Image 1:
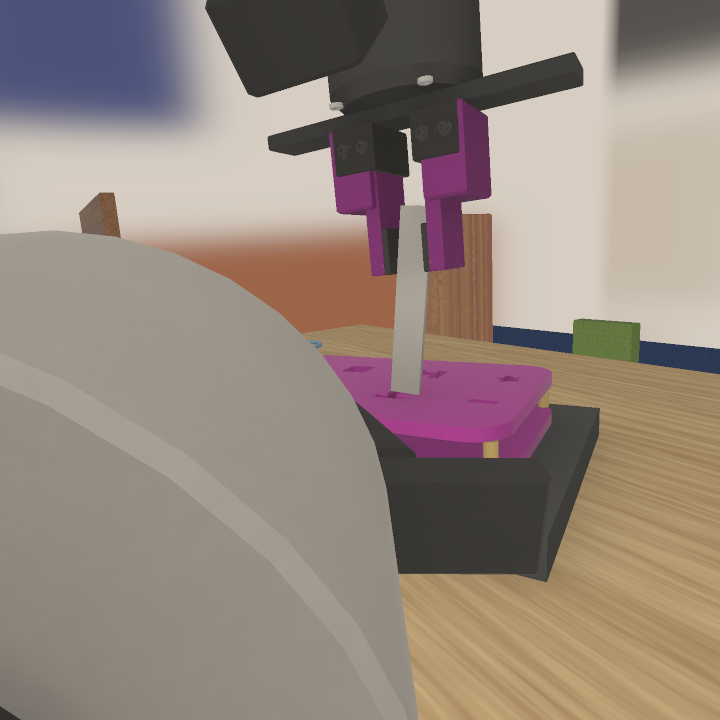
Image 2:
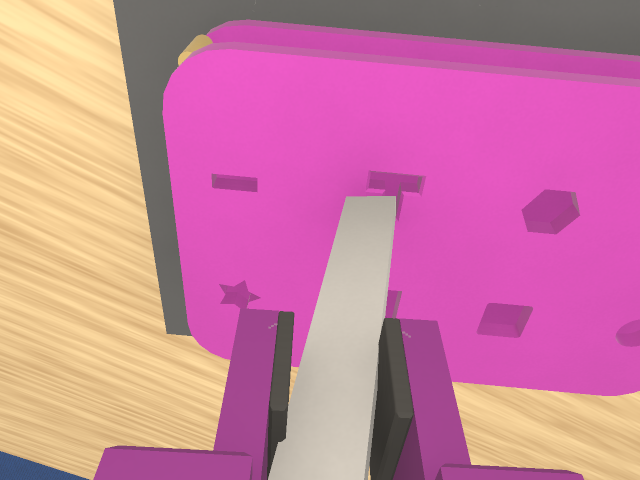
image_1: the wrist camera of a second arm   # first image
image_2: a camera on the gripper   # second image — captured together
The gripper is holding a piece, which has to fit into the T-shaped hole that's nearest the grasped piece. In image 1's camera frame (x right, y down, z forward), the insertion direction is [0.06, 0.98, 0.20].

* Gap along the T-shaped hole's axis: 0.12 cm
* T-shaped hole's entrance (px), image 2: (392, 197)
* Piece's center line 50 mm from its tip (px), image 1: (415, 270)
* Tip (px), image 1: (408, 388)
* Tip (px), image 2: (371, 217)
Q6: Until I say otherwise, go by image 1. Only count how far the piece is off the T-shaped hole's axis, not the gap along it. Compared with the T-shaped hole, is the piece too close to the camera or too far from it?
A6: Too far
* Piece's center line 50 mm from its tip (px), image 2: (344, 370)
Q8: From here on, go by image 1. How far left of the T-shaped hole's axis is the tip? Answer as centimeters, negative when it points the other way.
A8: -0.63
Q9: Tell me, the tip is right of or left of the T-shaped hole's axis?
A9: Right
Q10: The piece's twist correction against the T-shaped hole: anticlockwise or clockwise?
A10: The twist correction is clockwise.
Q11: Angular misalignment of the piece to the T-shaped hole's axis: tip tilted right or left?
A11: Left
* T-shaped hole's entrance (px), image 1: (393, 393)
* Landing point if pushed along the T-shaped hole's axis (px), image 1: (408, 391)
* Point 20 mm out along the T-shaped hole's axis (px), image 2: (398, 247)
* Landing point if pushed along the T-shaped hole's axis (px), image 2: (371, 214)
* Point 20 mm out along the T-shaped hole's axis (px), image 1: (391, 347)
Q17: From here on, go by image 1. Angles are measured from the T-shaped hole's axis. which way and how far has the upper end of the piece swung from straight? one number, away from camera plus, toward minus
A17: -5°
